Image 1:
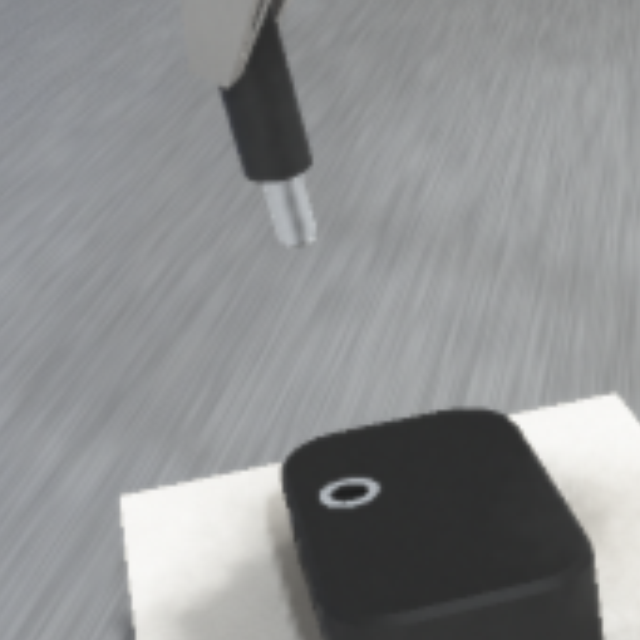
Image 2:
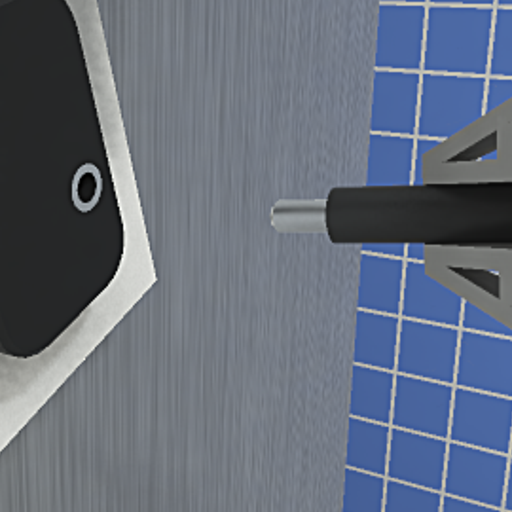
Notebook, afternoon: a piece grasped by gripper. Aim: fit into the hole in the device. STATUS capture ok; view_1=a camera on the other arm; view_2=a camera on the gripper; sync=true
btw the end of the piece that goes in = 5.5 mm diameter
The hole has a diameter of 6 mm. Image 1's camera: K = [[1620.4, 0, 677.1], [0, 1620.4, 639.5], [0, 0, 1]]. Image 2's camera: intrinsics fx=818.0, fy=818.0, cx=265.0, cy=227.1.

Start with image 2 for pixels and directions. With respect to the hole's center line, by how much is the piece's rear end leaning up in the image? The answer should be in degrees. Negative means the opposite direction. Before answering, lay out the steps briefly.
Tip at [275, 216]
30 mm back along its center line: [449, 213]
If it were straight, that would be at [448, 242]
The difference has a component of 29.1 px up in the image
At about 6.36 px/mm, that's 29.1 / 6.36 = 4.6 mm
Its rear end leans asin(4.6 / 30) = 9° that way, so its tip points down in the image
So: 9
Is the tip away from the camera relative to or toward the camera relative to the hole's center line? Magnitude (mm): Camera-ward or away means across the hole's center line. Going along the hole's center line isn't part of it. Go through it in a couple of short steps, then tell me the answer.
Image 2: tip at [275, 216], hole at [86, 187]
Image 1: tip at [298, 240], hole at [349, 492]
Let g be the gap along the axis, d the offset away from image 2's camera, and s the offset downward in image 2
s ≈ 0.0 mm
In image 2 it looks 32.0 mm out along the axis: 0.8 g + 0.59 d = 32.0
In image 1 it looks 0.2 mm across the axis (right is positive): -0.86 d + 0.5 s = 0.2
Solving: g = 40.2 mm, d = -0.2 mm
So: Toward, 0.2 mm
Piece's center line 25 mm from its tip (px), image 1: [250, 65]
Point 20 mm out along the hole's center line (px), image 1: [324, 372]
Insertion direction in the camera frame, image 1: [0.07, 0.83, 0.55]
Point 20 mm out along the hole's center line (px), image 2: [176, 201]
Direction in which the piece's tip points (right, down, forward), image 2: [-0.91, 0.01, 0.42]
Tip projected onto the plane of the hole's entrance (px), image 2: [86, 187]
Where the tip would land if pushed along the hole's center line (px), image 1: [350, 492]
